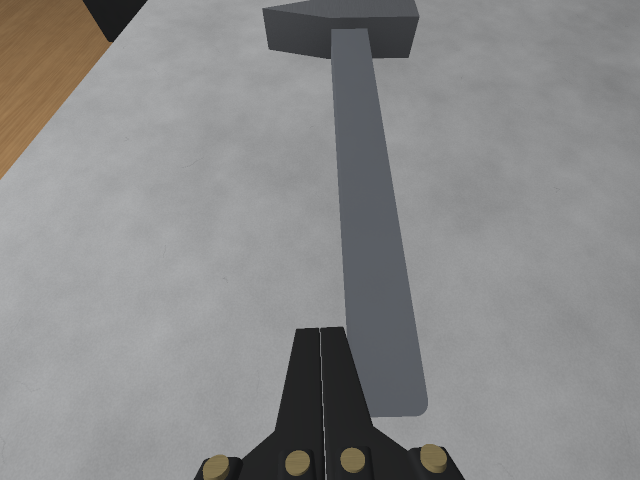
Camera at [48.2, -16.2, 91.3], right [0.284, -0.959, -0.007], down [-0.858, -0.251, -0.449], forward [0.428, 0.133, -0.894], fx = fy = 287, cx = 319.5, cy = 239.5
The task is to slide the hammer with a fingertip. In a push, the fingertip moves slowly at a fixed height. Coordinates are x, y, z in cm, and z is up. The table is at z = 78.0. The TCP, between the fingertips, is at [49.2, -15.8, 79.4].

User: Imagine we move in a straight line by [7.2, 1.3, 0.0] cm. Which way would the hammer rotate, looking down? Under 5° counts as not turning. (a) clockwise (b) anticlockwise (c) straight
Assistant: c

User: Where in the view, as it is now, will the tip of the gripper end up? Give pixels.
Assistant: [336, 196]

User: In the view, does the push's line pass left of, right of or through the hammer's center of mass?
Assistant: Through it

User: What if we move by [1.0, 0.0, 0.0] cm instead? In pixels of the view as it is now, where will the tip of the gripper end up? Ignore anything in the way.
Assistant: [327, 325]

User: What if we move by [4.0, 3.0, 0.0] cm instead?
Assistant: [282, 242]

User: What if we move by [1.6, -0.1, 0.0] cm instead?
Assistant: [333, 312]

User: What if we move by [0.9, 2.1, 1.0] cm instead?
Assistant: [273, 307]

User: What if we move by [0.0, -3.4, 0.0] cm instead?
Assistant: [407, 378]
